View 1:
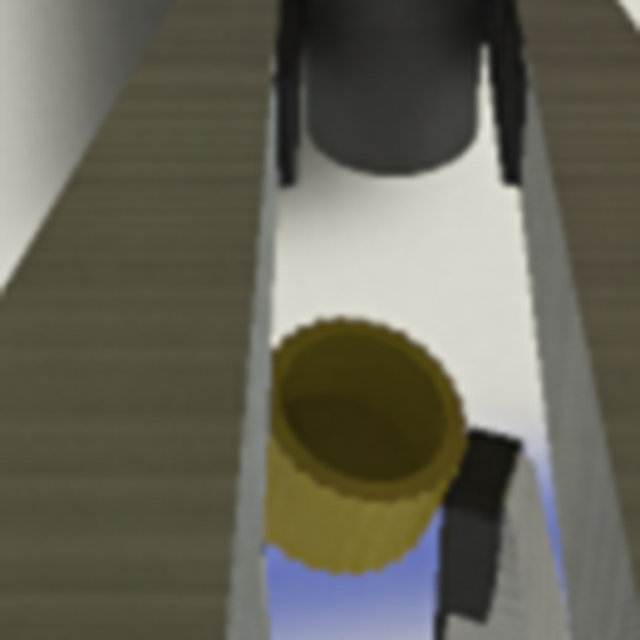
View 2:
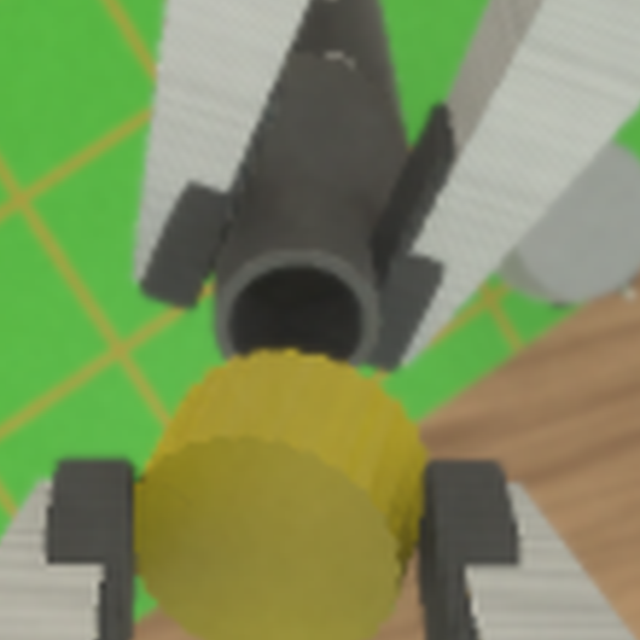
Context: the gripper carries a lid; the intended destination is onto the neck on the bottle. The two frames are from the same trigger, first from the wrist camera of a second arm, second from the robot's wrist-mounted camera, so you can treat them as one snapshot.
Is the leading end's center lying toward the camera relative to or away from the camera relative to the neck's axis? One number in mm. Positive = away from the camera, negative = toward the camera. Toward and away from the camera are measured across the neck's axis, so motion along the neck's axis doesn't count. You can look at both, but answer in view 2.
-5.5
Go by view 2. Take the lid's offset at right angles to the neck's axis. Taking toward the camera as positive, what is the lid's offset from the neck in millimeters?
5.5 mm
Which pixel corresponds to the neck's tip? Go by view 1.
(391, 123)
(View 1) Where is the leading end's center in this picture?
(364, 404)
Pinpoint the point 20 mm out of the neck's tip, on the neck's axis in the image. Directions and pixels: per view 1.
(389, 278)
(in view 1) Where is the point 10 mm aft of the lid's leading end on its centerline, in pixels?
(340, 461)
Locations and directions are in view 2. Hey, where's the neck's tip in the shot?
(296, 325)
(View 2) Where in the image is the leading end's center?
(299, 465)
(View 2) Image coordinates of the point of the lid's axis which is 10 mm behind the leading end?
(269, 534)
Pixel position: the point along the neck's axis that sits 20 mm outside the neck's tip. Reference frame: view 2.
(303, 434)
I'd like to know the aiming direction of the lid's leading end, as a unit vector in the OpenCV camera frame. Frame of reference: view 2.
[0.27, -0.56, 0.79]
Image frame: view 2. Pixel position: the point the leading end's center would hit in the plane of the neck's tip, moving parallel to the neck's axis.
(288, 277)
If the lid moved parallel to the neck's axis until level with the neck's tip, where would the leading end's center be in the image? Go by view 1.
(365, 155)
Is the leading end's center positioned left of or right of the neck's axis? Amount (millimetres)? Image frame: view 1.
left, 2.5 mm
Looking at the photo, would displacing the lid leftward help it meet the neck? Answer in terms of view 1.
No
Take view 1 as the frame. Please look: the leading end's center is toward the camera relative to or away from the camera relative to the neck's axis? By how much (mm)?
toward, 4.9 mm
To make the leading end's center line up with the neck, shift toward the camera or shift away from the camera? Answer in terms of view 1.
away
